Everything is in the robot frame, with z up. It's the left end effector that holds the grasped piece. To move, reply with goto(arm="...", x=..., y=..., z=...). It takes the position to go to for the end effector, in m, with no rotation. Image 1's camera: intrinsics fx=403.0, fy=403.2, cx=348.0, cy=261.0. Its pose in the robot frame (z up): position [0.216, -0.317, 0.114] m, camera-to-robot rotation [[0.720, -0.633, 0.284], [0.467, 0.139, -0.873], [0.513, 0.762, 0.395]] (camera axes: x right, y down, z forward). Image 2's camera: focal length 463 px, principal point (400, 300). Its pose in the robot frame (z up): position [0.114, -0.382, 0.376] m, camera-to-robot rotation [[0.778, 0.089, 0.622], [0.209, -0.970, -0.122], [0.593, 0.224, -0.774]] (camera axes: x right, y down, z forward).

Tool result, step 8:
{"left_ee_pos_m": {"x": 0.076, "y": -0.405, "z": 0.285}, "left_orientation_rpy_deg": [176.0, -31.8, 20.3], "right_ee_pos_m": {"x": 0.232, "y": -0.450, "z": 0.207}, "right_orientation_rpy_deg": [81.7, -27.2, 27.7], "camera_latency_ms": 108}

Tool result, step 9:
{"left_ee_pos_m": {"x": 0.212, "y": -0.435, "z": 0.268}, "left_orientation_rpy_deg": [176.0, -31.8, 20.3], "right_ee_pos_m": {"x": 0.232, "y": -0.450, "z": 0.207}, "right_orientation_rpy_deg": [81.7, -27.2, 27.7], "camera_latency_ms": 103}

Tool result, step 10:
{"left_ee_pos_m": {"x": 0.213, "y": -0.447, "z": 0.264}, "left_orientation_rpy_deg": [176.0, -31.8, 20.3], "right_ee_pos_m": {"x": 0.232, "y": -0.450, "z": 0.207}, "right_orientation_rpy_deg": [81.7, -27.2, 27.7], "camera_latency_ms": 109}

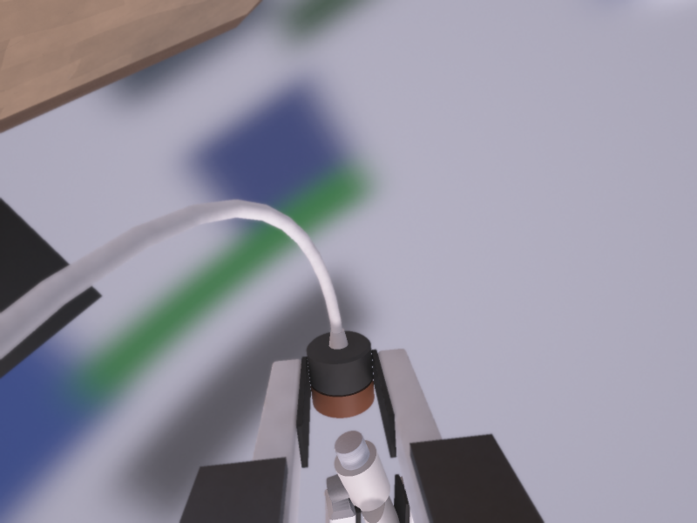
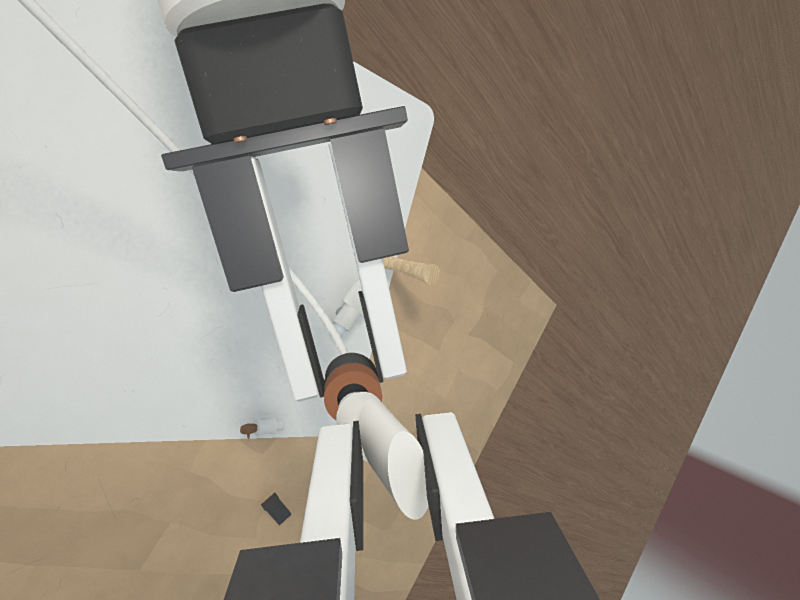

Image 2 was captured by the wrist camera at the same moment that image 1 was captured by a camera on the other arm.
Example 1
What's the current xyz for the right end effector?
{"x": 0.232, "y": -0.450, "z": 0.207}
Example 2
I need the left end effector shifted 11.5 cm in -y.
goto(arm="left", x=0.213, y=-0.562, z=0.264)
